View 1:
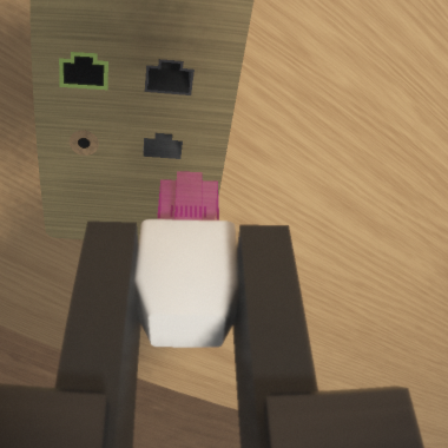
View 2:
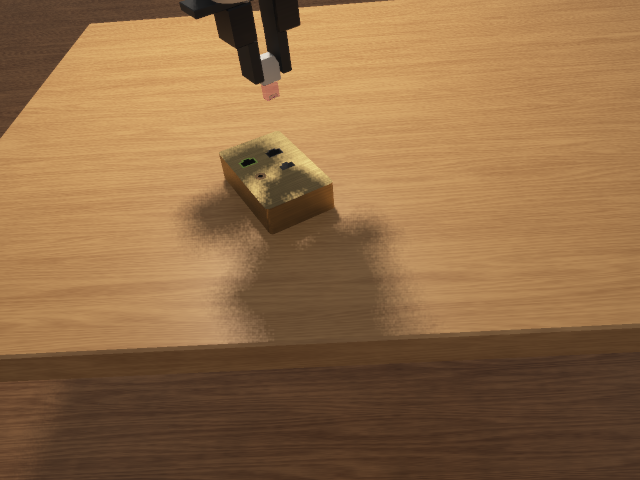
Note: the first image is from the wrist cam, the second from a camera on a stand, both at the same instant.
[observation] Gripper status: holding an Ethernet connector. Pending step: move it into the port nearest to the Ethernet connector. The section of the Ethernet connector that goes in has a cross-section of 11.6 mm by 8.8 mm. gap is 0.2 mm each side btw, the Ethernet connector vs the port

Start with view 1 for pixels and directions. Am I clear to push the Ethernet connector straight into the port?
Not yet. Turn the Ethernet connector 4.6° clockwise, as seen from its tail end. Shift the Ethernet connector 5.5 mm to the left and 0.5 mm further from the camera. Then push it straight in.
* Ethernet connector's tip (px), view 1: [188, 192]
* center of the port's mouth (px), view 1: [169, 80]
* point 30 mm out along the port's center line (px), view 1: [165, 138]
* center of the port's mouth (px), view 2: [274, 152]
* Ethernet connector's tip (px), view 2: [271, 97]
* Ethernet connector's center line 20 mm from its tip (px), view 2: [267, 74]
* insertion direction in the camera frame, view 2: [0.07, 0.74, 0.67]
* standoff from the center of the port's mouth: 50.6 mm
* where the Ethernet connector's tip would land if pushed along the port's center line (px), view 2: [279, 150]
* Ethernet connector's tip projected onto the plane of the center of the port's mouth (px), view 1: [188, 79]
